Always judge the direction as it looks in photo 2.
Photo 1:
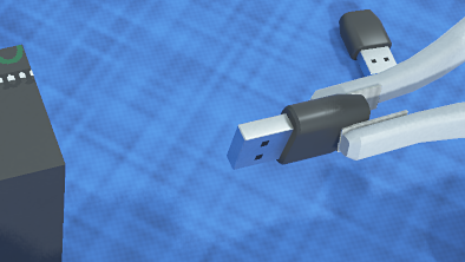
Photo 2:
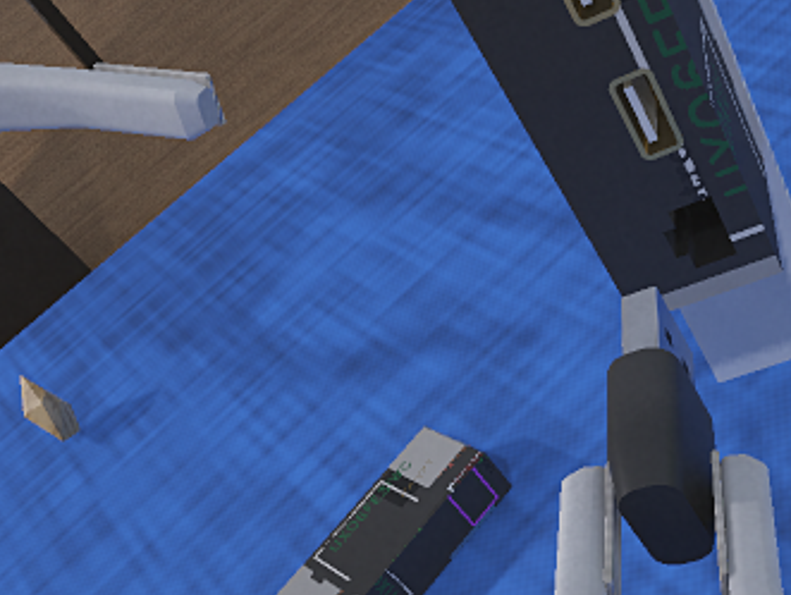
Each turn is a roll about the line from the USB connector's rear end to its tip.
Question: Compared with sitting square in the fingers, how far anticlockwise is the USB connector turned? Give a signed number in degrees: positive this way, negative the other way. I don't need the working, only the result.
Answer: 17.1
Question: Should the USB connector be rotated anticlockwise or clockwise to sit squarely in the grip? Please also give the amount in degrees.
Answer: 17.1° clockwise
